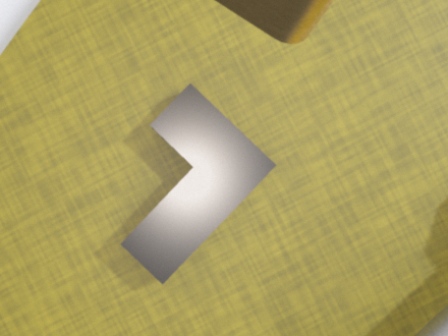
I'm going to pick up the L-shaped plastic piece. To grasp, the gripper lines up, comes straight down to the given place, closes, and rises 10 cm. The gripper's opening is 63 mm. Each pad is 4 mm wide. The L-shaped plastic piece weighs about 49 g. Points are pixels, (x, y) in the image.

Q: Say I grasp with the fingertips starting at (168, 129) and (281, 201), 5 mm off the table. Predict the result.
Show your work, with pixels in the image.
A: Way in: a finger hits the L-shaped plastic piece at (161, 128).
Answer: A finger hits the L-shaped plastic piece on the way in.
